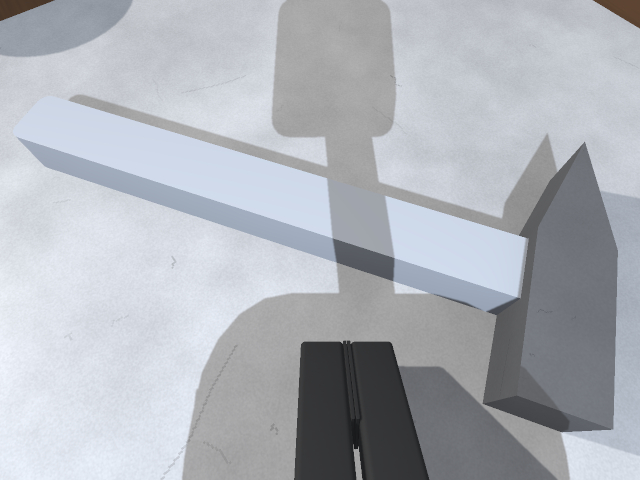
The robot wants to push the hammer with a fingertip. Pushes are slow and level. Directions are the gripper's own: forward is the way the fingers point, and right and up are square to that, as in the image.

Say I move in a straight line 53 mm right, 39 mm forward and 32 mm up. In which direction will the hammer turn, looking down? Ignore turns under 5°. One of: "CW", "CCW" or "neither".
CW
